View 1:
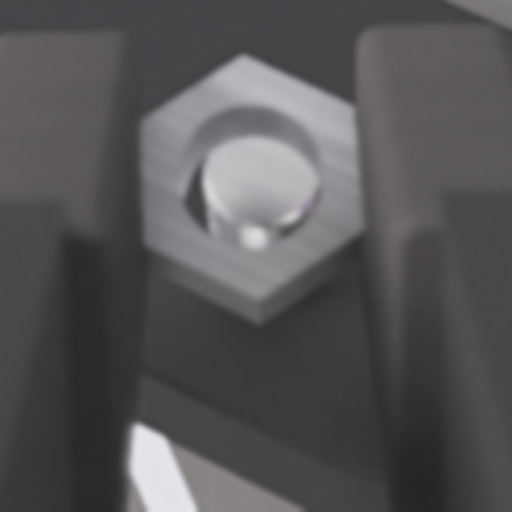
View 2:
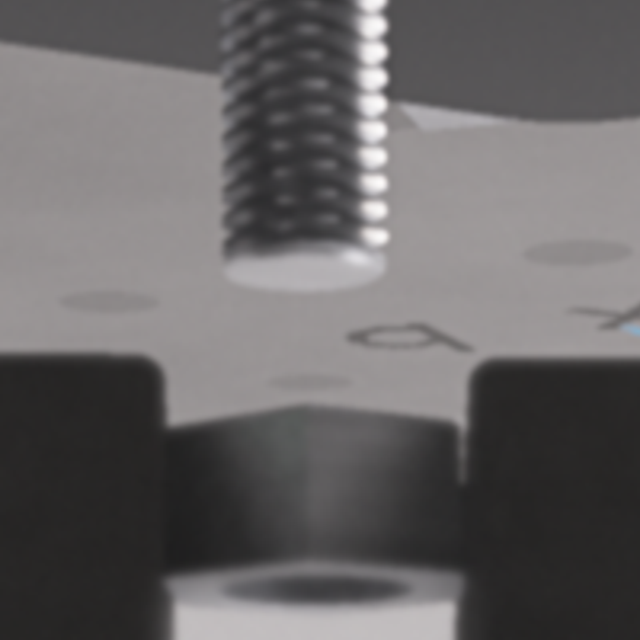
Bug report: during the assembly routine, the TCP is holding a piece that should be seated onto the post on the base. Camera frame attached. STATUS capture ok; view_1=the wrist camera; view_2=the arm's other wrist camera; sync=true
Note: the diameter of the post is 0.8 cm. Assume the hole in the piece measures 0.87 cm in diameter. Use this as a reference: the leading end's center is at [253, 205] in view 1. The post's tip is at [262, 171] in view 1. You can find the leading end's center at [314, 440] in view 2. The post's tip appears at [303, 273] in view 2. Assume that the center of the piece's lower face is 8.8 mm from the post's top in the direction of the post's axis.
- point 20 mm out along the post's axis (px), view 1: [256, 54]
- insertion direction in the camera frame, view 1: [0.02, 0.50, 0.86]
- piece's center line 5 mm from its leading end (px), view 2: [316, 550]
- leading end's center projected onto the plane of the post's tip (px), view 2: [313, 246]
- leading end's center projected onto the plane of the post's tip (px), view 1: [256, 249]
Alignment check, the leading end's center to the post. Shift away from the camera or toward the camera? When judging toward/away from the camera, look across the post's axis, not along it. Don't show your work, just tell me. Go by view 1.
away
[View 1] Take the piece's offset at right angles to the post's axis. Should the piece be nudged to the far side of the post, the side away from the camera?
Yes
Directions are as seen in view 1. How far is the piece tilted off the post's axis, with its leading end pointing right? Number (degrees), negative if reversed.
0
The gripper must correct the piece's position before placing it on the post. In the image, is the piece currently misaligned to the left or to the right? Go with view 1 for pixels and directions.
To the left
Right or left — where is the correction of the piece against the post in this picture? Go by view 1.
Right
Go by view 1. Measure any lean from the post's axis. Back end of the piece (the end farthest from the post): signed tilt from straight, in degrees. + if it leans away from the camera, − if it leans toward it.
-4°
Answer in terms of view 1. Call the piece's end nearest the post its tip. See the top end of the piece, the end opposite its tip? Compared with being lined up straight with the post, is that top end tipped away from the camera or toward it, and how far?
Toward the camera, 4 degrees.
